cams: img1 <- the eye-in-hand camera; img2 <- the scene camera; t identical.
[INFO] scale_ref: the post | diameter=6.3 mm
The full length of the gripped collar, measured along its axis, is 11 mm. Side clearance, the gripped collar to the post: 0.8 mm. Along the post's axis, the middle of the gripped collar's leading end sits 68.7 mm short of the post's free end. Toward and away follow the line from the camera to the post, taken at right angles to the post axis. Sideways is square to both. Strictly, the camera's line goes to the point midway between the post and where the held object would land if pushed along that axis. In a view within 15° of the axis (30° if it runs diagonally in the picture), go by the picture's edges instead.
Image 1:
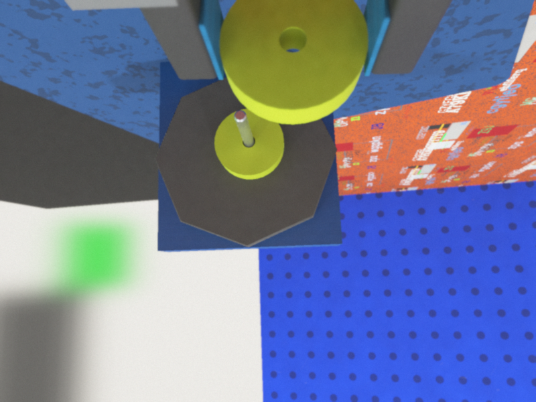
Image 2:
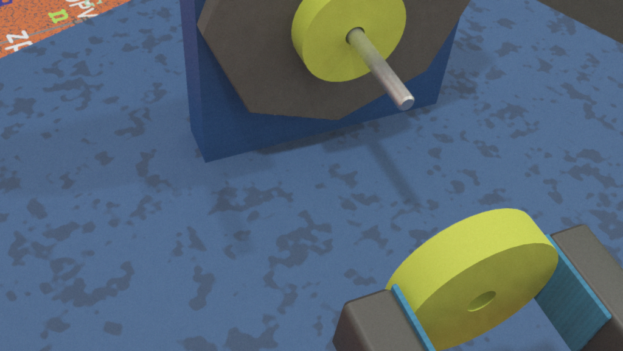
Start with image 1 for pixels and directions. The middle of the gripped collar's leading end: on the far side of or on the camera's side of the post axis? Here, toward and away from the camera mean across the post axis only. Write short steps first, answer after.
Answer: Image 1: leading end at x=292, y=60, post at x=240, y=115
Image 2: leading end at x=457, y=266, post at x=407, y=104
Let g be the gap along the axis, d the offset away from image 1's camera, and s the offset to the right in image 1
s ≈ 24.0 mm
In image 1 it looks 10.8 mm out along the axis: 0.41 g + 0.9 d - 0.14 s = 10.8
In image 2 it looks 40.0 mm out along the axis: 0.8 g + 0.53 d - 0.28 s = 40.0
Solving: g = 68.7 mm, d = -15.6 mm
Final answer: Camera's side
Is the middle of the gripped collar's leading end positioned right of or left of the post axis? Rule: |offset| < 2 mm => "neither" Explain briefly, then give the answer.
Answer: Leading end at x=292, y=60, post at x=240, y=115
Gap along the axis ≈ 68.7 mm
Pushed straight on, it lands at x=292, y=135
Its miss has a component of 47.8 px right
Scale that way ≈ 1.99 px/mm
Offset = 47.8 / 1.99 = 24.0 mm
Final answer: Right
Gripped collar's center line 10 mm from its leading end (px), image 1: x=292, y=41
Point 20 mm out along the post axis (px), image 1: x=234, y=98
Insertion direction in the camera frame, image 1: [0.06, 0.17, 0.98]
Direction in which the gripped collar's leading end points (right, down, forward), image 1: [0.06, 0.17, 0.98]
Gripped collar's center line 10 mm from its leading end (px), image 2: x=479, y=298
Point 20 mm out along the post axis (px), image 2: x=437, y=144
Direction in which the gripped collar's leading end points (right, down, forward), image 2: [-0.40, -0.70, 0.59]
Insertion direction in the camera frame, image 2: [-0.40, -0.70, 0.59]
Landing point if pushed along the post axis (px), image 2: x=341, y=94
